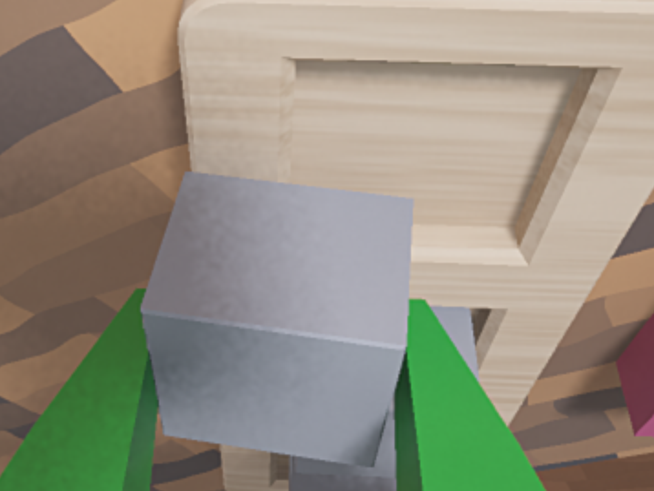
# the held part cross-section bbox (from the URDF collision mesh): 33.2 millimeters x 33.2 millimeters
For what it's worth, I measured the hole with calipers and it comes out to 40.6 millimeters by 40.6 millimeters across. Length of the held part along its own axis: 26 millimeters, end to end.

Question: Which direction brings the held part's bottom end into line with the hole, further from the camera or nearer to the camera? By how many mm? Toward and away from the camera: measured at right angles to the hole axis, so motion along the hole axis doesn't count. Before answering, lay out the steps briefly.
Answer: Leading end at [293, 256], hole at [422, 176]
Gap along the axis ≈ 7.8 mm
Pushed straight in, it lands at [294, 219]
Its miss has a component of 36.8 px further from the camera
Scale that way ≈ 4.04 px/mm
Offset = 36.8 / 4.04 = 9.1 mm
Final answer: Nearer, 9.1 mm

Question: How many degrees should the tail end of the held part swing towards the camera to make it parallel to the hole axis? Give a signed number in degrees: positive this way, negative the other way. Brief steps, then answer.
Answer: Leading end at [293, 256]
20 mm back along its center line: [274, 360]
If it were straight, that would be at [290, 367]
The difference has a component of 5.7 px nearer to the camera
At about 3.38 px/mm, that's 5.7 / 3.38 = 1.7 mm
Its tail end leans asin(1.7 / 20) = 5° that way, so its leading end points further from the camera
Final answer: -5

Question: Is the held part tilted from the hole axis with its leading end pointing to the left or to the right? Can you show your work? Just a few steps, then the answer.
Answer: Leading end at [293, 256]
20 mm back along its center line: [274, 360]
If it were straight, that would be at [290, 367]
The difference has a component of 14.9 px to the left
At about 6.87 px/mm, that's 14.9 / 6.87 = 2.2 mm
Its tail end leans asin(2.2 / 20) = 6° that way, so its leading end points to the right
Final answer: Right

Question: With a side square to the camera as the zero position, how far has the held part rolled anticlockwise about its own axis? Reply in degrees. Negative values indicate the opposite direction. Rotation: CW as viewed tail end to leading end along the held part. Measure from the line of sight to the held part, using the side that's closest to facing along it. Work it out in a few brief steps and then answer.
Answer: Across its leading end, its midline runs from [195, 243] to [394, 269]
Square to the camera, that would run from [194, 238] to [393, 274]
So it's rolled about 4° anticlockwise
Final answer: 4
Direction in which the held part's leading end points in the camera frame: [0.17, -0.75, 0.64]
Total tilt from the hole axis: 8°
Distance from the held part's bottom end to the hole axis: 22.4 mm
